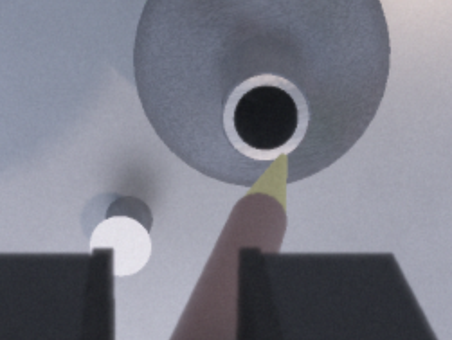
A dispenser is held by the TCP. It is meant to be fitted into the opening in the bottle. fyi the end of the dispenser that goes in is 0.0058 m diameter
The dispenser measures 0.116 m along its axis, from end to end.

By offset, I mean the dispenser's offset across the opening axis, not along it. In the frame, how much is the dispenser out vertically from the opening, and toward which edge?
3.6 mm, toward the bottom edge
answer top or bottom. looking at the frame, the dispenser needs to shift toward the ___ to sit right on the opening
top
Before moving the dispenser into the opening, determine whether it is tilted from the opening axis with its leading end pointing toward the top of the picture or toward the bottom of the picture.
Down
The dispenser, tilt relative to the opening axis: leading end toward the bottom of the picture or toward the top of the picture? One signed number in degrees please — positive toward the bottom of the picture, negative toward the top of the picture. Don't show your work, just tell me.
2
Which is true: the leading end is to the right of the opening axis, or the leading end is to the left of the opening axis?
Right
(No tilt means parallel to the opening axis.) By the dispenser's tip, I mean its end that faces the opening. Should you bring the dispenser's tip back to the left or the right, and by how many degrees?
The left, 6°
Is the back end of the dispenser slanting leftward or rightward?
It slants leftward.
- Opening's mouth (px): (265, 118)
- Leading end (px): (282, 157)
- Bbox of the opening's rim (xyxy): [233, 85, 298, 150]
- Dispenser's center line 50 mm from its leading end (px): (248, 247)
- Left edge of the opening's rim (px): (233, 117)
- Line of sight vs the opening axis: 11°
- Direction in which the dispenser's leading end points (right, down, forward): [0.16, -0.36, 0.92]
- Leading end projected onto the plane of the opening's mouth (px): (280, 143)
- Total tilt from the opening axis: 6°
